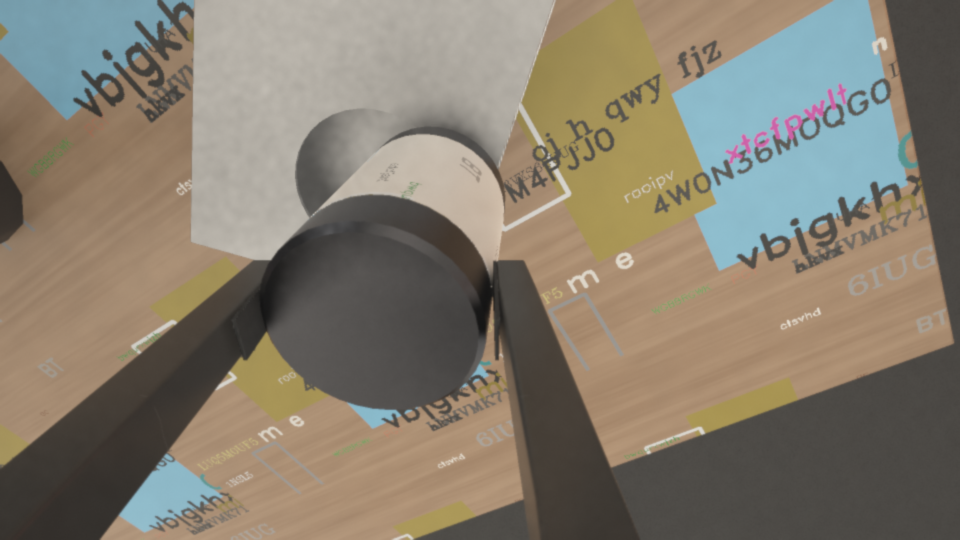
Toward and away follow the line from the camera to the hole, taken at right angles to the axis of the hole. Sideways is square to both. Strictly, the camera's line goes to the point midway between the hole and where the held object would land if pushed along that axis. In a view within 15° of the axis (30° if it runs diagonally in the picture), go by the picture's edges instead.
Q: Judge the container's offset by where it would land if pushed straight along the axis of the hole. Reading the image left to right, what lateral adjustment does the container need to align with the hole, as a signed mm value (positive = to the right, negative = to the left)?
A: -26.0 mm
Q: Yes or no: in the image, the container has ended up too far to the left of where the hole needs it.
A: No
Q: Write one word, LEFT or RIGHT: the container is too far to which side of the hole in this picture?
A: RIGHT
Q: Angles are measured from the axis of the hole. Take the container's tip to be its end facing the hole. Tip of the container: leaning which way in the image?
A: Right
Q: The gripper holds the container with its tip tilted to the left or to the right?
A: The tip is tilted to the right.
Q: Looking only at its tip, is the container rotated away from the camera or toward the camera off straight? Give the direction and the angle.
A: Toward the camera, 3°
